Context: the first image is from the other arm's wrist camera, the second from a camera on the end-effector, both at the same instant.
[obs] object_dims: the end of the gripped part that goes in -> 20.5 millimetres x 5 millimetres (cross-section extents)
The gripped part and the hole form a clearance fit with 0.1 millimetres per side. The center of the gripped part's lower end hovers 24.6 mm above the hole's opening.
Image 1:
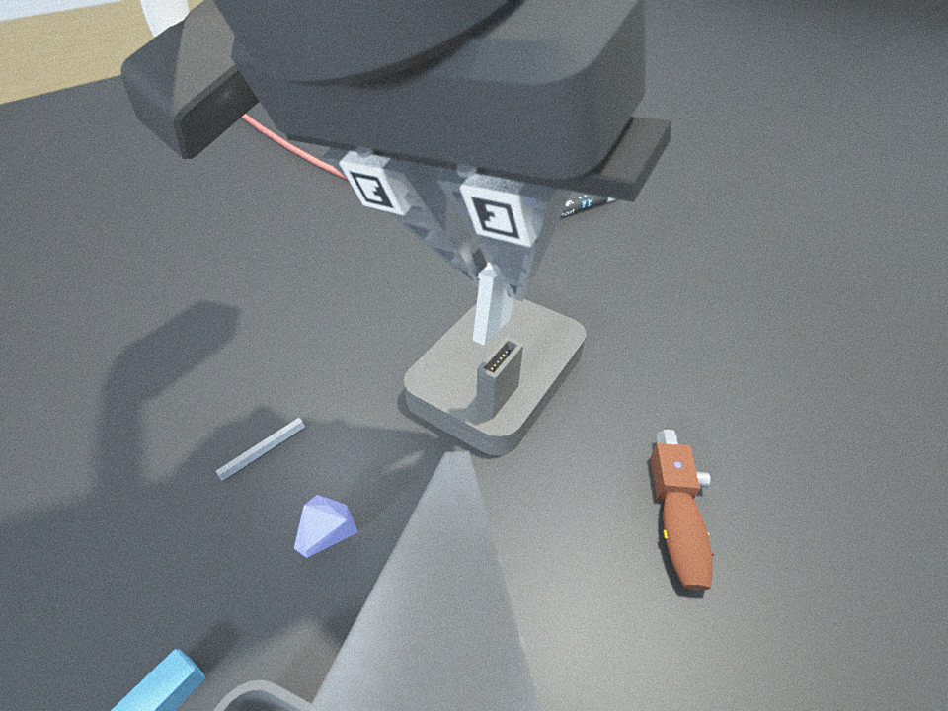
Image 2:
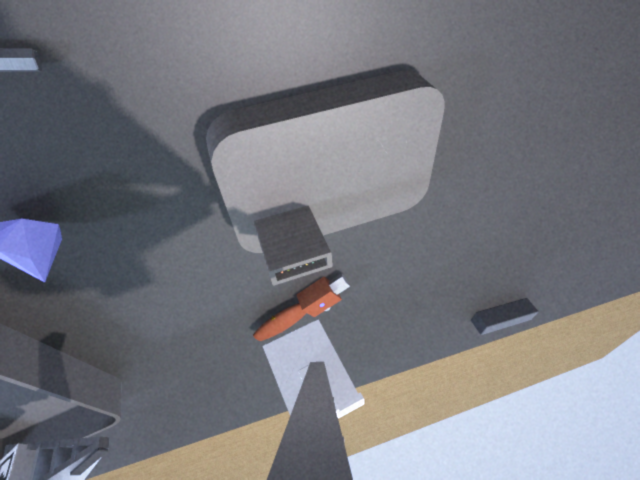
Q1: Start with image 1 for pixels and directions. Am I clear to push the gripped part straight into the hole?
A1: Not yet. Tilt the gripped part's back end 4° left and 5° towards the camera, pivoting on its leading end. Shift the gripped part 4.5 mm right and 10.4 mm away from the camera. Then slide it straight in.
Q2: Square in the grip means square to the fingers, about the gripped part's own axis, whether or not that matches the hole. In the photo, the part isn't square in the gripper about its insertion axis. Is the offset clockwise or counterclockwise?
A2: Counterclockwise
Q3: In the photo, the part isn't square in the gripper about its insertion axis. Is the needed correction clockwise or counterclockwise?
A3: Clockwise
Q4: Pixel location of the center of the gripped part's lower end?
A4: x=491, y=330
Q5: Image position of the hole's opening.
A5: x=501, y=356
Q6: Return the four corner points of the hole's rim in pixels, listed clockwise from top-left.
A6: x=507, y=340, x=518, y=344, x=493, y=373, x=483, y=368
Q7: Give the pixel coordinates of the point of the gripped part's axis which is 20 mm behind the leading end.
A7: x=498, y=286
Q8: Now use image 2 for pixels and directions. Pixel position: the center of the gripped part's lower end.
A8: x=291, y=335
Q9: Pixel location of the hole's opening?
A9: x=301, y=269
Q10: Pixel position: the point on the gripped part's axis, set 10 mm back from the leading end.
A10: x=303, y=360
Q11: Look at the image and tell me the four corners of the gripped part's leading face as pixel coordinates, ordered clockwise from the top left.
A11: x=262, y=345, x=318, y=318, x=319, y=325, x=265, y=351
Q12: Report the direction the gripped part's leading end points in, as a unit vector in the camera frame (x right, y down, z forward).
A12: [-0.43, -0.67, 0.60]
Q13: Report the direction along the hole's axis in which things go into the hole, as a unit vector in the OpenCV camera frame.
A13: [-0.32, -0.70, 0.64]
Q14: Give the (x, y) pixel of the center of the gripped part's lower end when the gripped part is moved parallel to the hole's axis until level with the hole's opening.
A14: x=274, y=279
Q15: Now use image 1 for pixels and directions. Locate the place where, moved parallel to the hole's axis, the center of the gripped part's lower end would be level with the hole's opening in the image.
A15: x=489, y=372
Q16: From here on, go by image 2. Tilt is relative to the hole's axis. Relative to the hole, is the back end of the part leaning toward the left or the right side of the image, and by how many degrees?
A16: Toward the right side, 7 degrees
